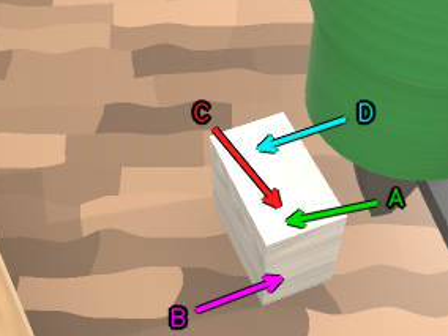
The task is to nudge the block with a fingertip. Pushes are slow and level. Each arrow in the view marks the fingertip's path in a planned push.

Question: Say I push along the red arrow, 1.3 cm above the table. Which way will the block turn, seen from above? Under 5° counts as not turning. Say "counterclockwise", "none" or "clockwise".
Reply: clockwise
